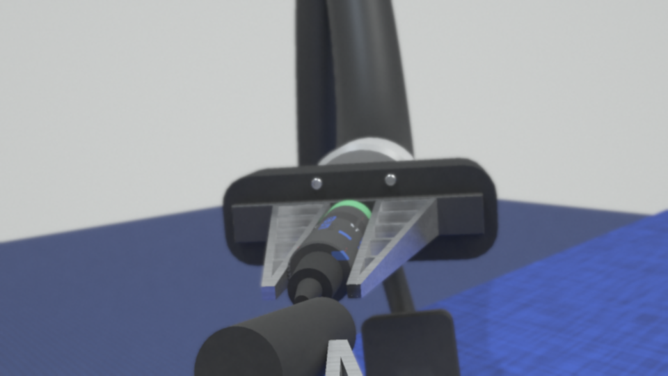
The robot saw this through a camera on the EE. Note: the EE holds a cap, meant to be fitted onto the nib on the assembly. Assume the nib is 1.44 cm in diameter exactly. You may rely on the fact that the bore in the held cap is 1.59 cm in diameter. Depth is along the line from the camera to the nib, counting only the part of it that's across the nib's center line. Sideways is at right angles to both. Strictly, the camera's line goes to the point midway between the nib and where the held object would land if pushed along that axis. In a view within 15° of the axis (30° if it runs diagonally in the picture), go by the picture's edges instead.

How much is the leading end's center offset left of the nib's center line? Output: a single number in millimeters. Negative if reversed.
-8.3
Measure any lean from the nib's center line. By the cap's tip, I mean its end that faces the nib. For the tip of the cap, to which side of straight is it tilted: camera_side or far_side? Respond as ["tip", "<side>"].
["tip", "far_side"]
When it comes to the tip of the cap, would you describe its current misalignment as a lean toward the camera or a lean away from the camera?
Away
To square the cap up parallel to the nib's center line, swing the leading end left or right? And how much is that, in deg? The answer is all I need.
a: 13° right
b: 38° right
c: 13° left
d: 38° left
c
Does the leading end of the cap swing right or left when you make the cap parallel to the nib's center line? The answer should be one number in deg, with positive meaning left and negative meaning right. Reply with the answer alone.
13
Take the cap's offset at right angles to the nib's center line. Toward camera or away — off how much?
2.5 mm away from the camera.
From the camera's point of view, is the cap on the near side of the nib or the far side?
The far side.
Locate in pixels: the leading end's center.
[323, 332]
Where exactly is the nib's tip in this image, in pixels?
[302, 303]
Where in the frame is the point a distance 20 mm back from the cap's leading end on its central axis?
[294, 346]
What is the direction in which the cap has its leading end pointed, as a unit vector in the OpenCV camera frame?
[0.30, 0.06, 0.95]
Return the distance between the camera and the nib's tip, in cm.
16.4 cm
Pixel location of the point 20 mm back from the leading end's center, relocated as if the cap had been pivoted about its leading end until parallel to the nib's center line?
[308, 365]
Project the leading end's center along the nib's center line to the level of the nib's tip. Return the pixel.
[325, 326]
